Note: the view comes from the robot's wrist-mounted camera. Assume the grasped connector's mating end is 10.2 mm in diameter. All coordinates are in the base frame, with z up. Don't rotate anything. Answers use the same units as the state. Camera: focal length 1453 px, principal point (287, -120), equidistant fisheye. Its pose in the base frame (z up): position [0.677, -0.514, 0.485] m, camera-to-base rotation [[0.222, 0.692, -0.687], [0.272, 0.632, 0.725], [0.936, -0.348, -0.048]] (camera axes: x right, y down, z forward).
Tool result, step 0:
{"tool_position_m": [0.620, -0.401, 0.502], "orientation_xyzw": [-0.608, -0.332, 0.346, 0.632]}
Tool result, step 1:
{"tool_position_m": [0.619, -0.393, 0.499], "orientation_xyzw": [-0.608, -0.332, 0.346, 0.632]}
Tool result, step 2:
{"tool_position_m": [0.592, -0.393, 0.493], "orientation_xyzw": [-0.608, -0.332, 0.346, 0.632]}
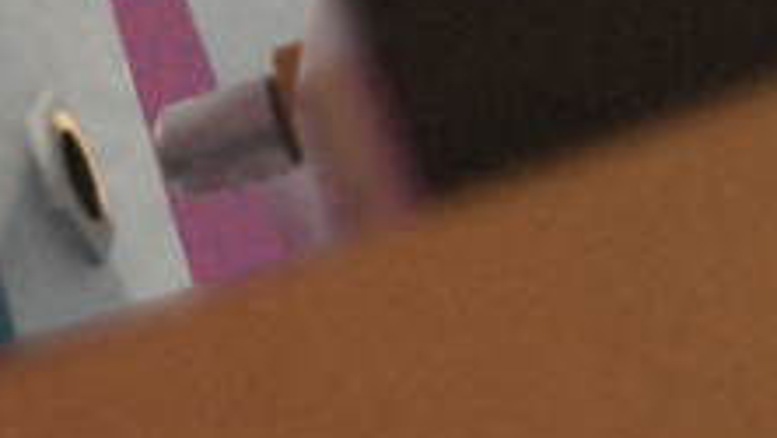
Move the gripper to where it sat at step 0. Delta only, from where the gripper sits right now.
[0.028, -0.008, 0.009]
